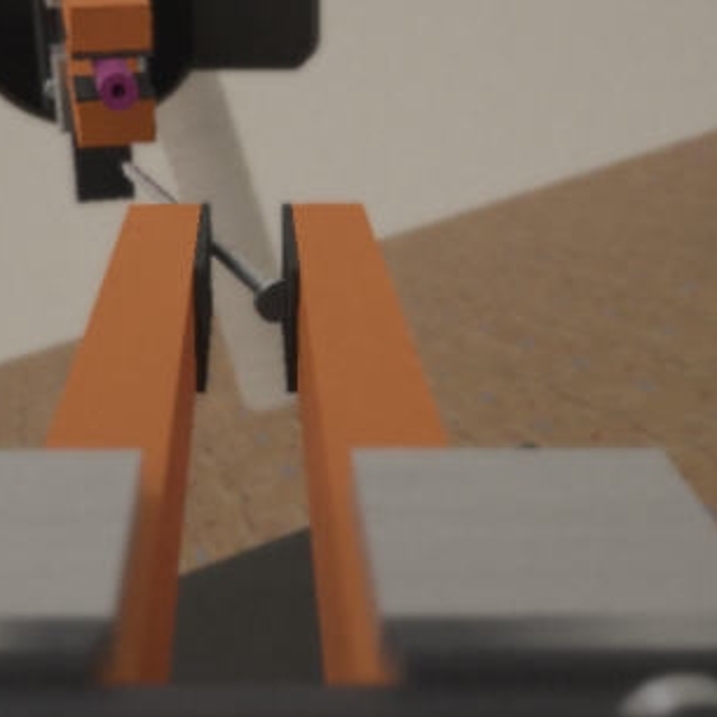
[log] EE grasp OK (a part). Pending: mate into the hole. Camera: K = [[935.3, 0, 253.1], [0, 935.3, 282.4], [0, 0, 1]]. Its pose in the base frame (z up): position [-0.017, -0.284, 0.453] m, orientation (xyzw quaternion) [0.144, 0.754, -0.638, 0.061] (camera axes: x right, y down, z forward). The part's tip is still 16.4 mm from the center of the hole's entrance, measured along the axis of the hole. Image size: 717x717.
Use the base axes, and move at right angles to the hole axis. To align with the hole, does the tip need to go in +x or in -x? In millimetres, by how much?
-x, 2.5 mm
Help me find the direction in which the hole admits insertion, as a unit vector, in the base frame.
[0.00, -0.96, 0.27]
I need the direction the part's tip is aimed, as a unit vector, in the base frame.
[0.20, -0.93, 0.31]
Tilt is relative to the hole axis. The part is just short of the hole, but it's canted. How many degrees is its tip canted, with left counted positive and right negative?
+12°
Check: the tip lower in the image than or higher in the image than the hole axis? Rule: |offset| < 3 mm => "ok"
Lower
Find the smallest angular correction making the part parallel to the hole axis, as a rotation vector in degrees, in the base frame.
[3, -3, -11]
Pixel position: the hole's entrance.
x=118, y=92
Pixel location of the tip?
x=124, y=163
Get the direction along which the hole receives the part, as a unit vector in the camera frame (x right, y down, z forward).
[-0.21, -0.39, 0.89]
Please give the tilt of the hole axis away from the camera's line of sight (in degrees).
13 deg
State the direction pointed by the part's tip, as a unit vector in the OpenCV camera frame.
[-0.41, -0.37, 0.83]
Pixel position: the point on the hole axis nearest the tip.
x=127, y=116
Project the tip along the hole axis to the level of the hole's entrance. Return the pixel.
x=115, y=135
